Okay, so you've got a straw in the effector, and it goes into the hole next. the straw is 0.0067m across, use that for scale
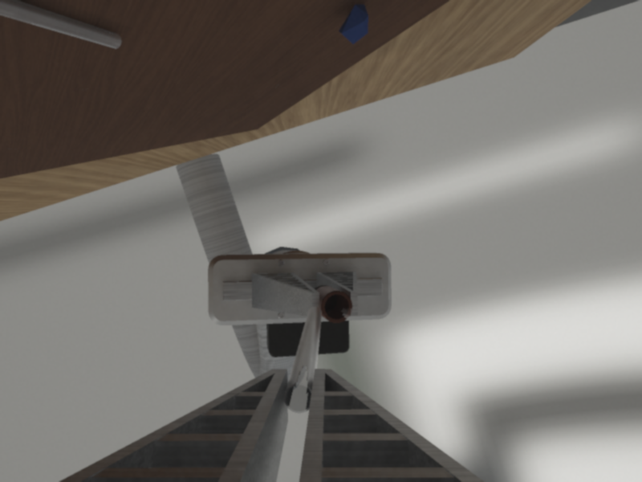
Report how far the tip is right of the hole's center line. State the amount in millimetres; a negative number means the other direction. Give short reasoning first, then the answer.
Tip at (314, 313), hole at (336, 306)
Gap along the axis ≈ 11.9 mm
Pushed straight in, it lands at (311, 310)
Its miss has a component of 25.8 px left
Scale that way ≈ 1.9 px/mm
Offset = 25.8 / 1.9 = 13.6 mm
So: -13.6
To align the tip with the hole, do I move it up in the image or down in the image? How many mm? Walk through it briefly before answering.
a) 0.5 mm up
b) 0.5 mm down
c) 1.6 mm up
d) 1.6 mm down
Tip at (314, 313), hole at (336, 306)
Gap along the axis ≈ 11.9 mm
Pushed straight in, it lands at (311, 310)
Its miss has a component of 3.0 px down in the image
Scale that way ≈ 1.93 px/mm
Offset = 3.0 / 1.93 = 1.6 mm
So: c
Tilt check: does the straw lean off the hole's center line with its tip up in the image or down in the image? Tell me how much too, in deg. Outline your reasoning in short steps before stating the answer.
Tip at (314, 313)
50 mm back along its center line: (311, 332)
If it were straight, that would be at (335, 330)
The difference has a component of 1.5 px down in the image
At about 2.57 px/mm, that's 1.5 / 2.57 = 0.6 mm
Its back end leans asin(0.6 / 50) = 1° that way, so its tip points up in the image
So: up, 1 deg
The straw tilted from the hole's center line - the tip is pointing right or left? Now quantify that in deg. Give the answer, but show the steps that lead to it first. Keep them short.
Tip at (314, 313)
50 mm back along its center line: (311, 332)
If it were straight, that would be at (335, 330)
The difference has a component of 24.1 px left
At about 2.52 px/mm, that's 24.1 / 2.52 = 9.6 mm
Its back end leans asin(9.6 / 50) = 11° that way, so its tip points right
So: right, 11 deg
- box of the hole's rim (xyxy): [324, 294, 348, 319]
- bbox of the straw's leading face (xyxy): [308, 306, 321, 320]
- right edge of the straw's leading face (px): (321, 313)
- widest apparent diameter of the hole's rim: 25 px
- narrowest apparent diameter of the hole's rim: 24 px
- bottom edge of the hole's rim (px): (336, 319)
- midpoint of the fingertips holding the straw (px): (301, 395)
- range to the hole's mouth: 25.5 cm
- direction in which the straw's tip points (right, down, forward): [0.02, 0.00, 1.00]
